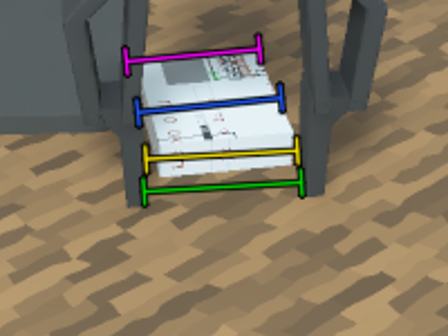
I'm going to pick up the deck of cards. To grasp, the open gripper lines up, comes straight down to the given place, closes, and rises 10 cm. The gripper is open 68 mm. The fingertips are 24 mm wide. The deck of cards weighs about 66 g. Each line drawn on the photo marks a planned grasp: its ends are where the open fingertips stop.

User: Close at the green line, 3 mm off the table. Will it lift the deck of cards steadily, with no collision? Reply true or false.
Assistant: false
